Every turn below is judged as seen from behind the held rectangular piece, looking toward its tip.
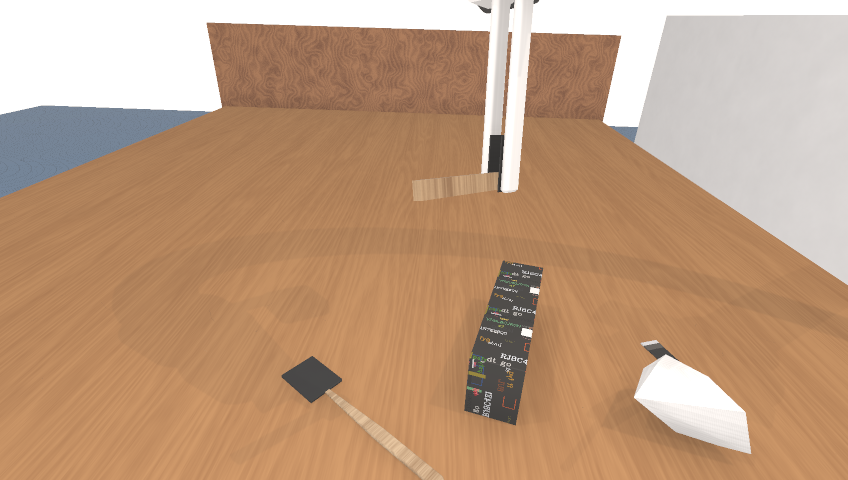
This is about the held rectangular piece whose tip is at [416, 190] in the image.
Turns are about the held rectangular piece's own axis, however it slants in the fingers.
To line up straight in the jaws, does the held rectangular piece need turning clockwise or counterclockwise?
counterclockwise
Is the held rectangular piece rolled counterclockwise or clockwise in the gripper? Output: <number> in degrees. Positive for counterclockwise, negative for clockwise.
-7
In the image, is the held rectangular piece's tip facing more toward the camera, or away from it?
toward
